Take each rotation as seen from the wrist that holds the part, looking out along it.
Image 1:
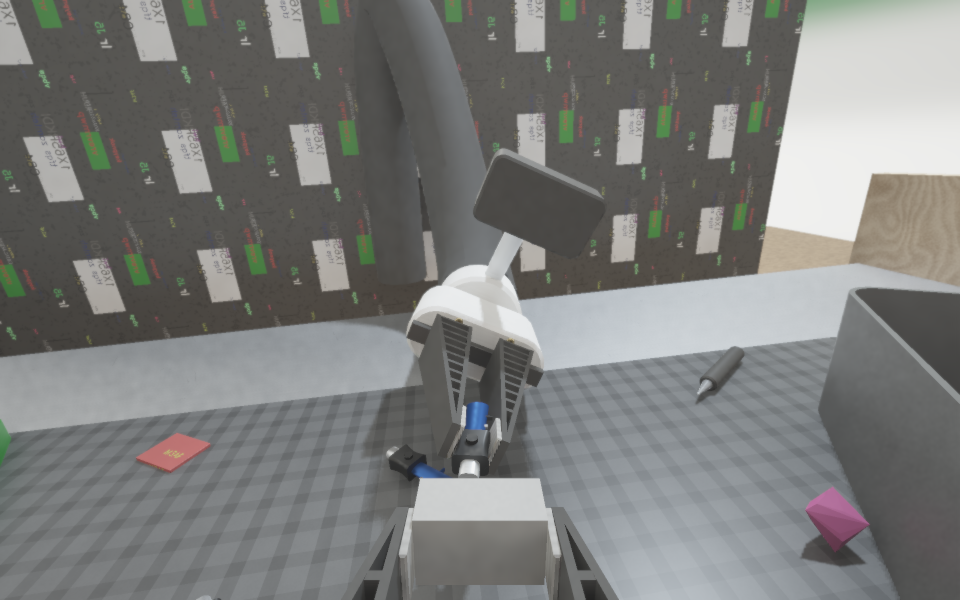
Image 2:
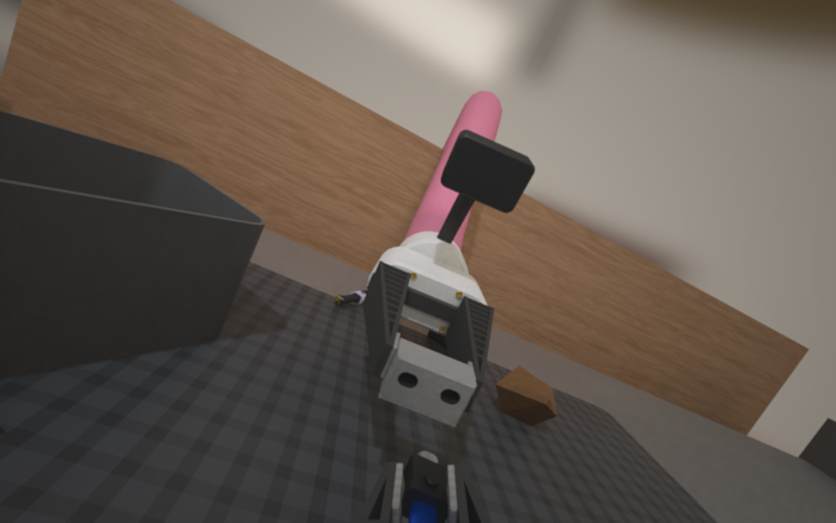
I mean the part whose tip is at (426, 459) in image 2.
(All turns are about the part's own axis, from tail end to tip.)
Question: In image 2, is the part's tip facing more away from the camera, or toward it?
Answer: away
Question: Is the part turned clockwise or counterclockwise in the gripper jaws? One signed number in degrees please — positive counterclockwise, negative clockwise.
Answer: -23
